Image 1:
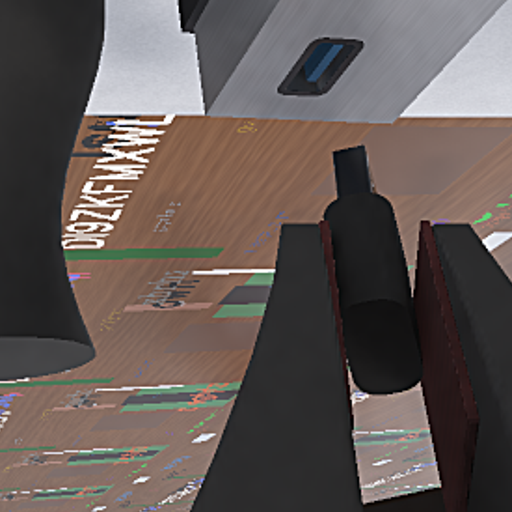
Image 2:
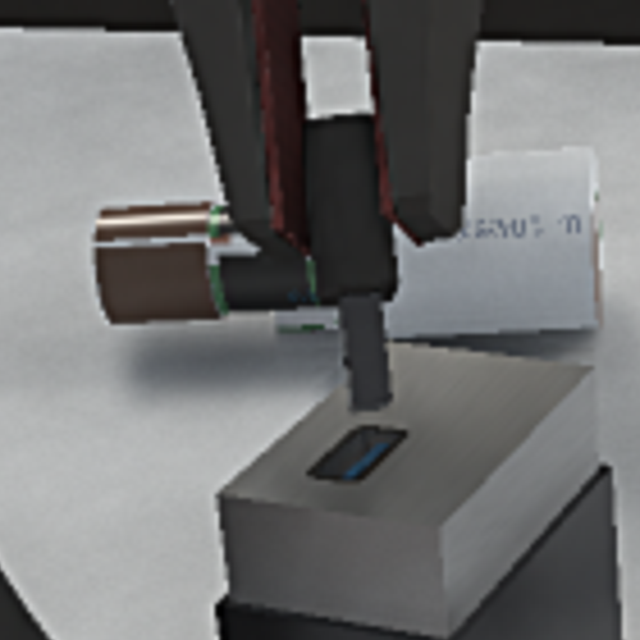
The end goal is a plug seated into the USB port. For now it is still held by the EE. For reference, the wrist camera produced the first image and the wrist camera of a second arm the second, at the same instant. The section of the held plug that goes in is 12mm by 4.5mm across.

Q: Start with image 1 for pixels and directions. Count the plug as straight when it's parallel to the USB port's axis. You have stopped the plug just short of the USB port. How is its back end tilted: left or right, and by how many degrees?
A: Left, 2°

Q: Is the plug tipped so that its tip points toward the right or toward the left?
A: Its tip points toward the right.

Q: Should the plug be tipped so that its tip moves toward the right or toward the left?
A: Its tip should move toward the left.

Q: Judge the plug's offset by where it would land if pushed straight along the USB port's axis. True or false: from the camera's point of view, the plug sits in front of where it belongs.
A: False

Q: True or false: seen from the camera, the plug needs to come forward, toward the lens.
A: True

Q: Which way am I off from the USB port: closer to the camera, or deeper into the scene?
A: Deeper into the scene.

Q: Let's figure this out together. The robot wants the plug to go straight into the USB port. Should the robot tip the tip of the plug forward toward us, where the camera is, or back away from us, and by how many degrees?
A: Forward toward us, 28 degrees.

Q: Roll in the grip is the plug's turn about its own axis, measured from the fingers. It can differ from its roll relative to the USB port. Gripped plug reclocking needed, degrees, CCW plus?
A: -15°

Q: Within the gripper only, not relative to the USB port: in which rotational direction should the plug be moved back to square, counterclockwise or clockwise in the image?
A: Clockwise

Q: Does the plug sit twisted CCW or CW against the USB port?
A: It sits twisted 32° CCW.

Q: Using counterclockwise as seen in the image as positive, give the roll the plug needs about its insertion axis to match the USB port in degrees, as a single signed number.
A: -32

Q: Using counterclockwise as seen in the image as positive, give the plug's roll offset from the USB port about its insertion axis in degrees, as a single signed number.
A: 32

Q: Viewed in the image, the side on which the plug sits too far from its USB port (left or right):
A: Right

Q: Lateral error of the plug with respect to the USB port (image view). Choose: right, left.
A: Right

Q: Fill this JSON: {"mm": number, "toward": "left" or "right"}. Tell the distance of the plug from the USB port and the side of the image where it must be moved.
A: {"mm": 2, "toward": "left"}
